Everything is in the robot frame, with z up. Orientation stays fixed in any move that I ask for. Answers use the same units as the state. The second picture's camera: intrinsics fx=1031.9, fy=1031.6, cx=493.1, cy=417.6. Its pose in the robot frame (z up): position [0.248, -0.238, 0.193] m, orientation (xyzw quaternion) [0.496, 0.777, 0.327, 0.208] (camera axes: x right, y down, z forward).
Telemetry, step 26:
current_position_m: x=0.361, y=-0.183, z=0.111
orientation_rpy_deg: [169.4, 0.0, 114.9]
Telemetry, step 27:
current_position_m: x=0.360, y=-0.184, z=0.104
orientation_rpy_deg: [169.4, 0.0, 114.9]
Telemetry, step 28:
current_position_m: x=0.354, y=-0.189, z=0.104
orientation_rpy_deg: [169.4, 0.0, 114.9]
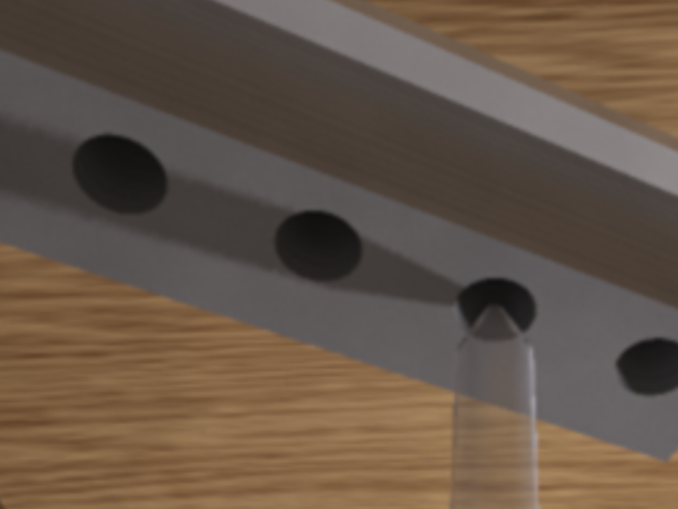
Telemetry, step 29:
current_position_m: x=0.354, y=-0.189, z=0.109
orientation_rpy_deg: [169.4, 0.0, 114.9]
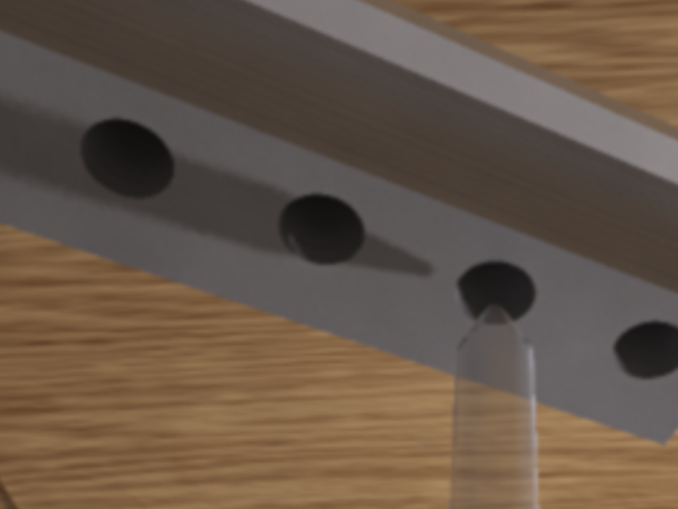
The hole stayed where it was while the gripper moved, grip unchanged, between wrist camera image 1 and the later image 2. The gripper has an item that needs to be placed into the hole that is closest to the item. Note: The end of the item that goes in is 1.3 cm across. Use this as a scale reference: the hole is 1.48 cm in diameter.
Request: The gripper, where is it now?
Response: x=0.354, y=-0.189, z=0.109

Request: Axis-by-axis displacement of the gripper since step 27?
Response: x=-0.006, y=-0.005, z=0.005
